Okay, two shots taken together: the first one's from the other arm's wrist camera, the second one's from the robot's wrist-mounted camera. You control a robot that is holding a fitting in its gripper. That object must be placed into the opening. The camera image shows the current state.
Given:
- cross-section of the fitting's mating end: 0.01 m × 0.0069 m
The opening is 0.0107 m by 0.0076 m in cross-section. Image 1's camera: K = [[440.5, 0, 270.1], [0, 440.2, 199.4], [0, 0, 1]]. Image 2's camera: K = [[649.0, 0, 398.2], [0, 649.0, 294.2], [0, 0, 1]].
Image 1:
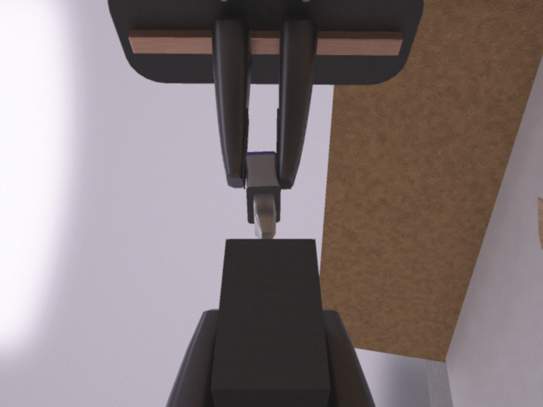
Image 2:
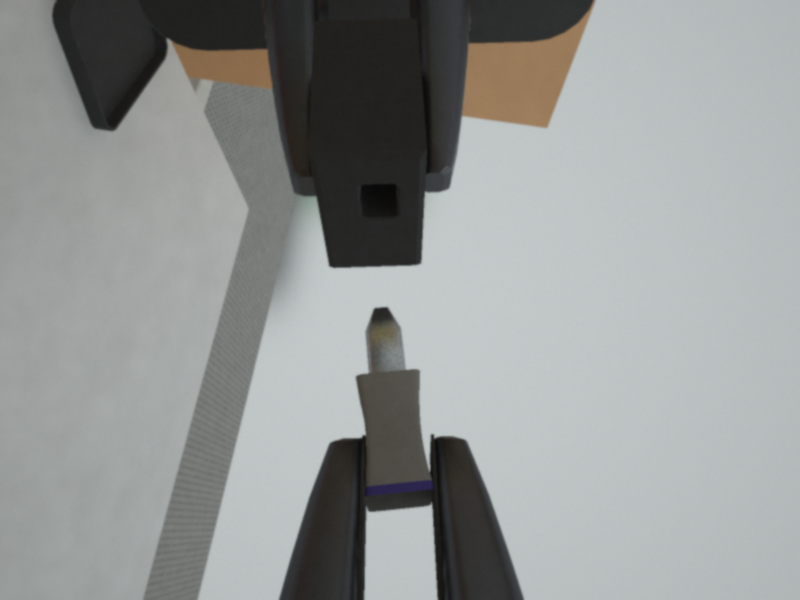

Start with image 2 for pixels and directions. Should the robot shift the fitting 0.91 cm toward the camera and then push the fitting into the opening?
Not yet. Tilt the fitting's rear end 4° left and 3° toward the camera, pivoting on its tip. Then make that move, and push it straight in.

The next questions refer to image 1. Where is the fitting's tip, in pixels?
[266, 237]

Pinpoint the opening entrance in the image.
[264, 270]

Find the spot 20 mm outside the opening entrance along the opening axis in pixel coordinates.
[265, 217]

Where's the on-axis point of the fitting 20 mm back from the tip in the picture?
[263, 197]

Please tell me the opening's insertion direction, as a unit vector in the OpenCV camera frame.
[0.00, 0.68, -0.74]

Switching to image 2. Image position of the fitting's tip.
[381, 311]

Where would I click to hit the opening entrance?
[379, 202]

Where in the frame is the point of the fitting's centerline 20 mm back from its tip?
[390, 409]

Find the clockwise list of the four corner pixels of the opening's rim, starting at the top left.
[358, 185], [397, 184], [398, 218], [361, 219]

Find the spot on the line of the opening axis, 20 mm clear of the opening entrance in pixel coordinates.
[381, 288]

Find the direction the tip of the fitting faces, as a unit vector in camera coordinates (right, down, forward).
[-0.10, -0.88, 0.45]

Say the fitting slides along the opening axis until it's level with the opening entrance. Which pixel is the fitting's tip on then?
[379, 229]

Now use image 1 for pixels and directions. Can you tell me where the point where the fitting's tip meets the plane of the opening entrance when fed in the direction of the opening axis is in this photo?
[265, 290]

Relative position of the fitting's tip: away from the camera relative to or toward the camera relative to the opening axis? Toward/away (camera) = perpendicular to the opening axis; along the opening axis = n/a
away

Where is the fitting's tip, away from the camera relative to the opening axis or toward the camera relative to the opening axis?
away
